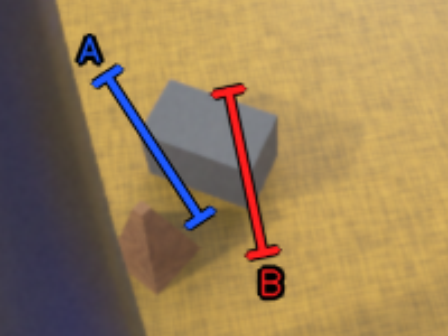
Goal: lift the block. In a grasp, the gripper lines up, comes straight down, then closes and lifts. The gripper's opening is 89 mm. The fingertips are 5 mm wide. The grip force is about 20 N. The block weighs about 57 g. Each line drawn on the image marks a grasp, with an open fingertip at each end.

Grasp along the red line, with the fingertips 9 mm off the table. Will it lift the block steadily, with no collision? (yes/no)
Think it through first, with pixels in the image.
Open fingertips: (228, 91) and (263, 252)
Way in: clear.
The fingers overlap it by 28 mm from their tips.
Width at the pads: 39 mm
Once gripped, the pads press on it about 15° from head-on.
Weight: about 57 g
Center of mass: (211, 145), 16 mm horizontally from the middle of where it's gripped
The pads can hold that.
Answer: yes
